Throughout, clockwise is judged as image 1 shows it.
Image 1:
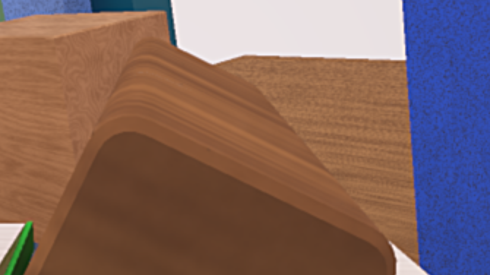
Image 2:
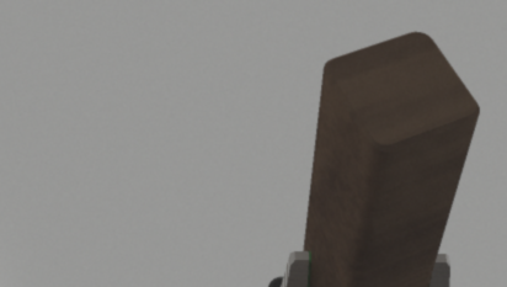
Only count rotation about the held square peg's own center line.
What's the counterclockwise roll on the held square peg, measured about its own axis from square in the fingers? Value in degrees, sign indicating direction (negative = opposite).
-26
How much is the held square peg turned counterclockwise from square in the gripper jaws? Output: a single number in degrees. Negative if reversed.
-26
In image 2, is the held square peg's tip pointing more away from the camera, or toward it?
Toward
